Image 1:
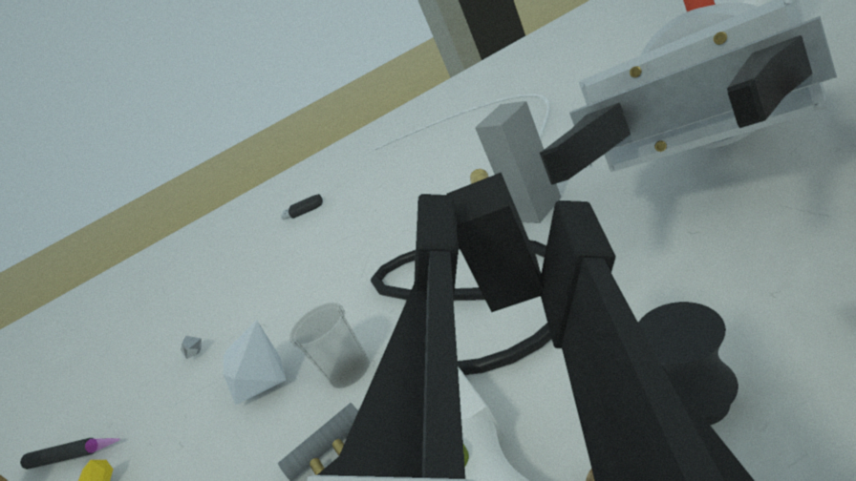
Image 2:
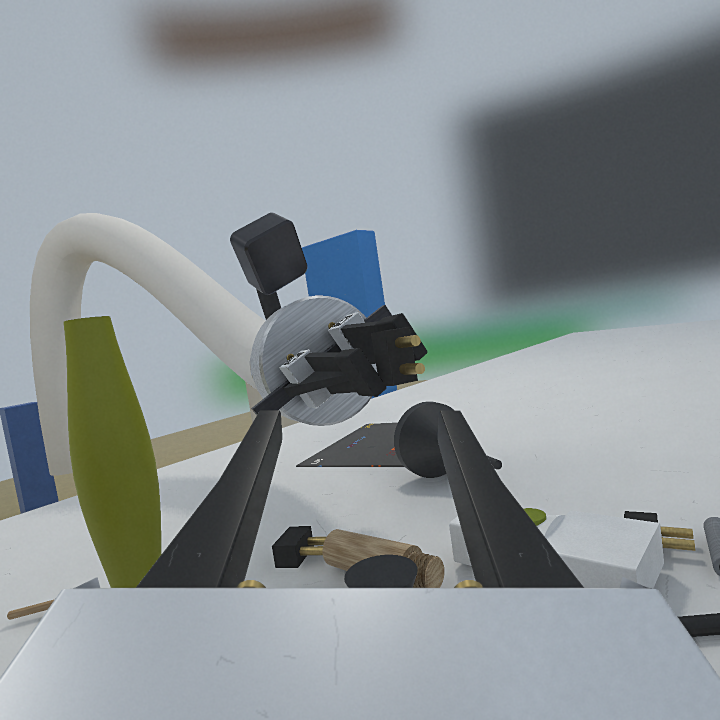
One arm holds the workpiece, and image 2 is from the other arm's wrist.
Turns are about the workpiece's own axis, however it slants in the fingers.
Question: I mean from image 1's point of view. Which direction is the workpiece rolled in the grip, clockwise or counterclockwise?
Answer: counterclockwise

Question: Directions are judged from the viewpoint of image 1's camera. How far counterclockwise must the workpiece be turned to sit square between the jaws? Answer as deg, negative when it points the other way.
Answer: -27

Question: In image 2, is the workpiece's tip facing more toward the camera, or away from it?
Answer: toward

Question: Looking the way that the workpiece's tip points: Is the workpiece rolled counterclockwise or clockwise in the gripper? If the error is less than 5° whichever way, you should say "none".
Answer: counterclockwise

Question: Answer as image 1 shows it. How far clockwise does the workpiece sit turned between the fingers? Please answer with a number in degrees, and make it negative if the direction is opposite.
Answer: -27
